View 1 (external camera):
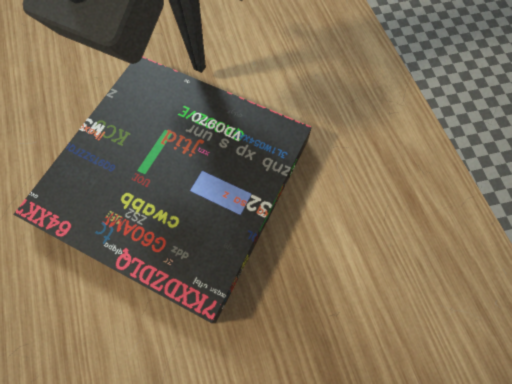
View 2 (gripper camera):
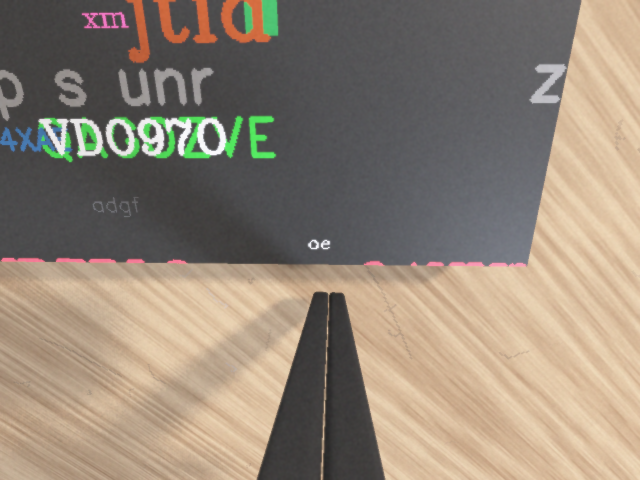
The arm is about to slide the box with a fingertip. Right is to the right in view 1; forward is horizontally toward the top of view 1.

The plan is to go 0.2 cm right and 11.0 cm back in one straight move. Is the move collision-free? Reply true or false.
false
